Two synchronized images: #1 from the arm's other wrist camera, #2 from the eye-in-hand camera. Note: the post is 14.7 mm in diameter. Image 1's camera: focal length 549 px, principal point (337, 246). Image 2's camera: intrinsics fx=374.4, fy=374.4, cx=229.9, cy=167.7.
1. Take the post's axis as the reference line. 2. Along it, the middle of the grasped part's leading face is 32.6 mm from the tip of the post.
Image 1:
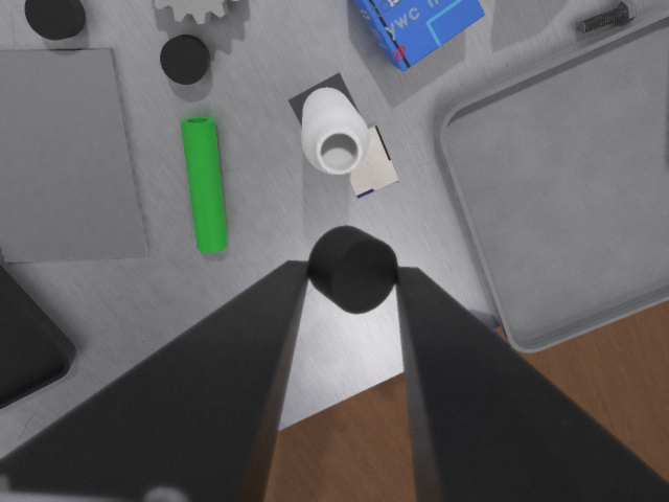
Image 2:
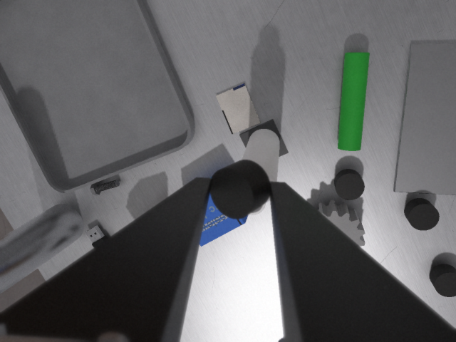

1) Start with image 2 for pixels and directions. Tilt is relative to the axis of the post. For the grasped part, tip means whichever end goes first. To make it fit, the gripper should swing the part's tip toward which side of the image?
Left
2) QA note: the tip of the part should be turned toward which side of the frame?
Left
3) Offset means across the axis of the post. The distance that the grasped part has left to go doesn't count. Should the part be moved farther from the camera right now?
Yes
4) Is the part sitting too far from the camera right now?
No
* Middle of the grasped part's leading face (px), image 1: (340, 260)
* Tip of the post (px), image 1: (339, 152)
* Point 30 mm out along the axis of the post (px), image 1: (345, 173)
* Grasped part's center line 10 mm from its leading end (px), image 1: (359, 273)
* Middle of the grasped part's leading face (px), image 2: (249, 183)
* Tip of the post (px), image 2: (251, 202)
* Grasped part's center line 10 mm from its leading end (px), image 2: (235, 191)
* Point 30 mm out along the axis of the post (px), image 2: (244, 231)
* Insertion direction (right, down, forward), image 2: [0.15, -0.34, 0.93]
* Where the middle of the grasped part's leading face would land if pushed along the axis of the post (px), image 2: (255, 158)
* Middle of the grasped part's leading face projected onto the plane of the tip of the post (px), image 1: (334, 224)
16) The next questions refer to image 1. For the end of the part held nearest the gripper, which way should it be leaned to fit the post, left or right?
left
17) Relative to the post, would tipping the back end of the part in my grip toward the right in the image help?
No
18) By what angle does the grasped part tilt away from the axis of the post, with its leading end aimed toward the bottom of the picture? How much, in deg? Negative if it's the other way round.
-1
